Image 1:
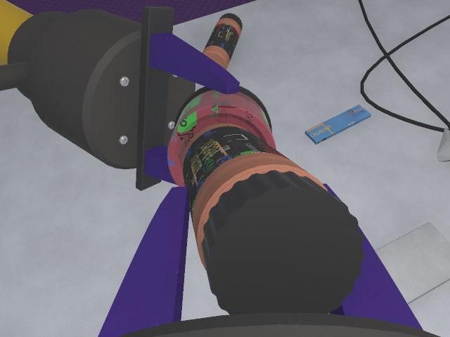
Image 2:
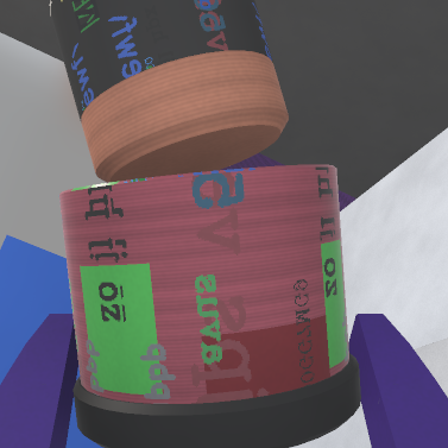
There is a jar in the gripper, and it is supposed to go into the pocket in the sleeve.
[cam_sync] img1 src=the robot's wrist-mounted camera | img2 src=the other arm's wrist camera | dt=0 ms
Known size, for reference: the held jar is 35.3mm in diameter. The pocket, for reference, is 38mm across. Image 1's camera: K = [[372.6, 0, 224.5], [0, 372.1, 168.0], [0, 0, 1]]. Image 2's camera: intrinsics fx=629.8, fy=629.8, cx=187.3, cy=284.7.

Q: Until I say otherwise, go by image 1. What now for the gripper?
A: Swing the jar's back end 9.3° left and 9.7° away from the camera, pivoting on its leading end. Then slide it straight in.
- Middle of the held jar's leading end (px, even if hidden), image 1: (222, 163)
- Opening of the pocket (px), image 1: (222, 159)
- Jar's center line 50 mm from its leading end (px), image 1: (247, 201)
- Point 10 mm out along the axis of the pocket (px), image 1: (221, 168)
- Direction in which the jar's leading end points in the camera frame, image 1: [-0.16, -0.25, 0.96]
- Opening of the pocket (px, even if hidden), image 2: (196, 181)
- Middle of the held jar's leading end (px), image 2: (195, 159)
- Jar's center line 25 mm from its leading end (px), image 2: (156, 26)
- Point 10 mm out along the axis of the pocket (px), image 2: (191, 123)
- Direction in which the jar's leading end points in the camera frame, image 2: [0.27, 0.96, -0.03]
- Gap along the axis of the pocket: 4 mm
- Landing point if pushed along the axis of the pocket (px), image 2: (197, 181)
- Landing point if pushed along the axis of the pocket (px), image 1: (222, 159)
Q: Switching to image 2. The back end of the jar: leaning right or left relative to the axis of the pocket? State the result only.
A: Left
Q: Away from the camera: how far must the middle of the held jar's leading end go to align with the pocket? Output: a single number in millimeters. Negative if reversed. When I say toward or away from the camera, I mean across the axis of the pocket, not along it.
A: 0
